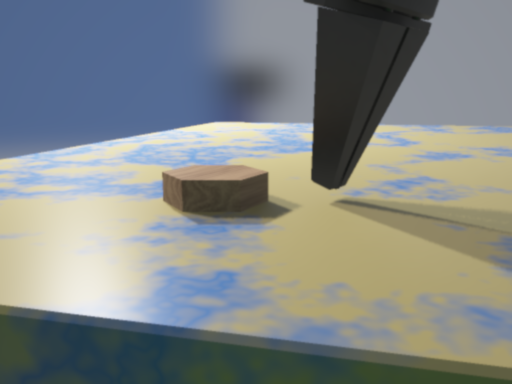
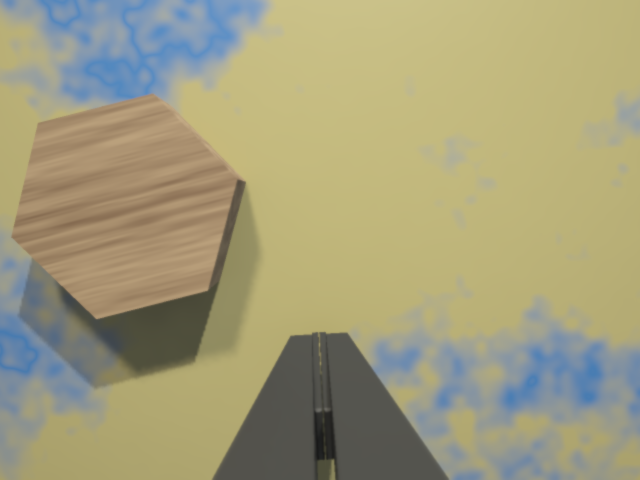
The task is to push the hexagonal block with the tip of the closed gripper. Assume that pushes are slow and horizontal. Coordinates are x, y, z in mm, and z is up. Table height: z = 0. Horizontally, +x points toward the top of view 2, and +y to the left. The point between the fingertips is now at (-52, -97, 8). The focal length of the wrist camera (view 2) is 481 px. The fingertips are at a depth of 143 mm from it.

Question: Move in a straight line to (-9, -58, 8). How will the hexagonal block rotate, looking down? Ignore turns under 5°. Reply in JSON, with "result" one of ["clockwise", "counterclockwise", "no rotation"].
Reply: {"result": "counterclockwise"}
